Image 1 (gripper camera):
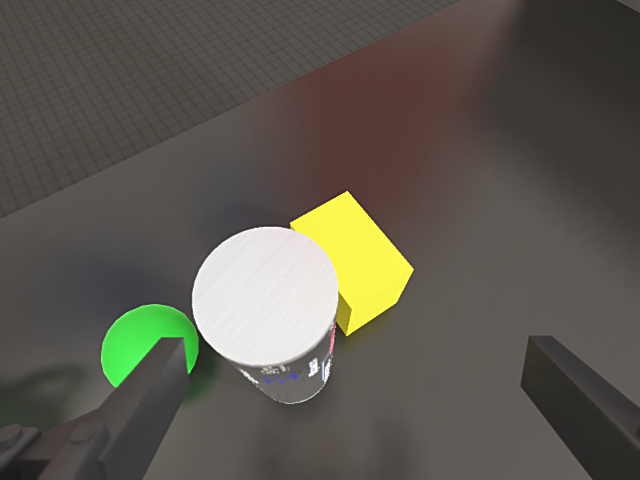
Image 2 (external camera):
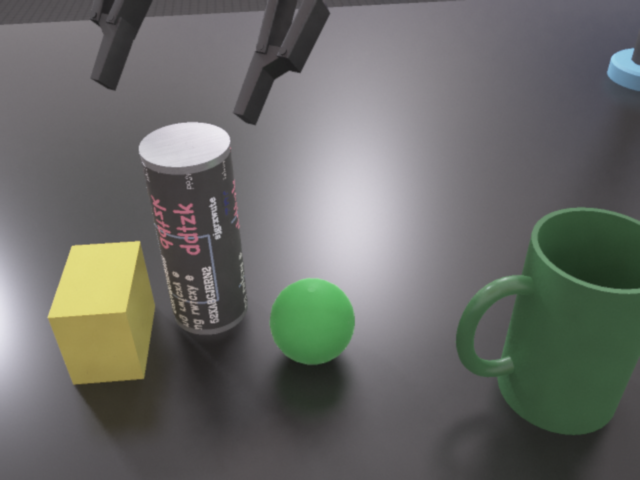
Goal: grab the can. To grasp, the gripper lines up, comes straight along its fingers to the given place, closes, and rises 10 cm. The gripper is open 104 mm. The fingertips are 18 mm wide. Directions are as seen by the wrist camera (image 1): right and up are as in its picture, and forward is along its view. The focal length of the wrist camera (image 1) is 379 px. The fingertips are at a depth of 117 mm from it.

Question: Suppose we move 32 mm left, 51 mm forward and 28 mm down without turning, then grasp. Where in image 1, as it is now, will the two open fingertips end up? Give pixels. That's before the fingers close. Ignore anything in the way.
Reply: (156, 387) and (390, 387)

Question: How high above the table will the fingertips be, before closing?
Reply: 85 mm

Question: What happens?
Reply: It slips out as the fingers close.

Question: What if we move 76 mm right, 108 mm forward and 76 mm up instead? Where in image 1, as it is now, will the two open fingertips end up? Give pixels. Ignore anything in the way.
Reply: (379, 176) and (554, 175)

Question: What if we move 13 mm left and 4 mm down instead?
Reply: (145, 374) and (482, 373)

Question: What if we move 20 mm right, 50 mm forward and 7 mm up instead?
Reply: (271, 310) and (507, 310)

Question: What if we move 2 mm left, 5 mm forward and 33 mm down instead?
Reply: (185, 461) and (508, 461)

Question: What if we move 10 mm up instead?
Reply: (187, 330) and (524, 329)

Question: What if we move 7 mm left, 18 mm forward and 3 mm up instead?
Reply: (184, 337) and (476, 336)

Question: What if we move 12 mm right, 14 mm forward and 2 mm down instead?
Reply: (234, 355) and (536, 355)

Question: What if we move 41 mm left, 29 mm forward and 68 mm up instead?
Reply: (106, 161) and (376, 159)
